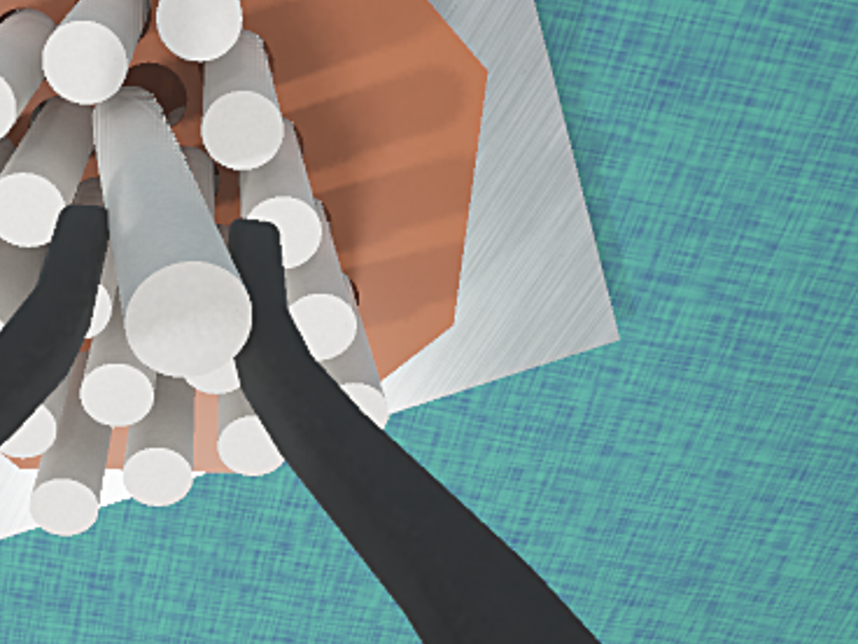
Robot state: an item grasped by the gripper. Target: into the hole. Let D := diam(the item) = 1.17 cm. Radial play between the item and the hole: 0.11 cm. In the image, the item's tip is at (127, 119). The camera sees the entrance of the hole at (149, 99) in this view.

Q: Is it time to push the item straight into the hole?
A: Not yet. Swing the item's back end 8° to the left and 4° away from the viewer, pivoting on its tip. Shift the item 0.003 m to the right and 0.002 m away from the viewer. Then push it straight in.
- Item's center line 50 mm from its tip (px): (161, 230)
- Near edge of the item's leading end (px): (135, 89)
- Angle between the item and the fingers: 13°
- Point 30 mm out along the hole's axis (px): (137, 149)
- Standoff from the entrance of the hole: 0.021 m
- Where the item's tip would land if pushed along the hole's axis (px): (137, 87)
